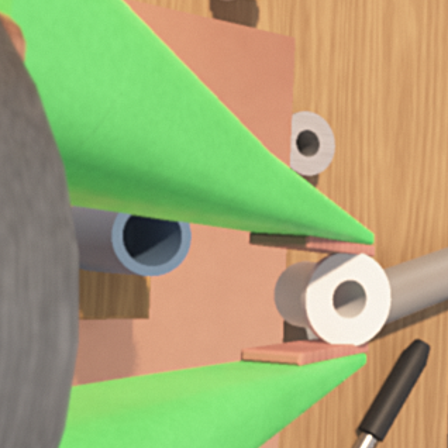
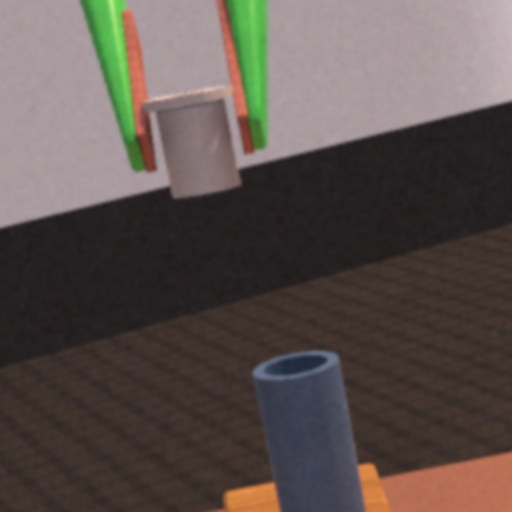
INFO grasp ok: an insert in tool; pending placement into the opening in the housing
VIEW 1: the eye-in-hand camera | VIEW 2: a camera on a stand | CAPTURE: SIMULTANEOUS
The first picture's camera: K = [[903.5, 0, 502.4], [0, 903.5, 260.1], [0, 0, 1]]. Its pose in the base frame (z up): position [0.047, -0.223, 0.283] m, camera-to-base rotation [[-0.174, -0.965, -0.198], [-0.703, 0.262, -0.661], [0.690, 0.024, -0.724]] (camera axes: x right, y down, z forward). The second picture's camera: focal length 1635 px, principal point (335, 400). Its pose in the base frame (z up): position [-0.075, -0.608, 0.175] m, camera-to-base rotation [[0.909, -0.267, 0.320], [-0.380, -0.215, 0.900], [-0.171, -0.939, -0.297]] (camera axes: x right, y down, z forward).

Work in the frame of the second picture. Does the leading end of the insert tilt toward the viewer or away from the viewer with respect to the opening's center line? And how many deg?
toward, 5°
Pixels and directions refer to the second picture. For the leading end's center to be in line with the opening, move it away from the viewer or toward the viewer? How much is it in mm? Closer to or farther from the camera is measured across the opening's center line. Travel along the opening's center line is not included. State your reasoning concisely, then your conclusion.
The second picture: leading end at (206, 190), opening at (295, 365)
The first picture: leading end at (304, 294), opening at (152, 236)
Let g be the gap along the axis, d the offset away from the second picture's camera, and s the offset to the right in the second picture
s ≈ -10.6 mm
In the second picture it looks 35.4 mm out along the axis: 0.96 g + 0.27 d = 35.4
In the first picture it looks 28.3 mm out along the axis: 0.38 g - 0.92 d + 0.04 s = 28.3
Solving: g = 40.9 mm, d = -14.3 mm
So: away, 14.3 mm
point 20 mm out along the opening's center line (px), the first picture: (192, 236)
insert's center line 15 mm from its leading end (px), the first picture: (340, 298)
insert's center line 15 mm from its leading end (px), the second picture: (191, 111)
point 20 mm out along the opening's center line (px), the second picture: (277, 270)
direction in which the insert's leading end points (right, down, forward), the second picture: [0.18, 0.96, 0.22]
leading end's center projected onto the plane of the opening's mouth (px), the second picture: (247, 394)
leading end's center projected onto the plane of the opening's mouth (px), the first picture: (211, 285)
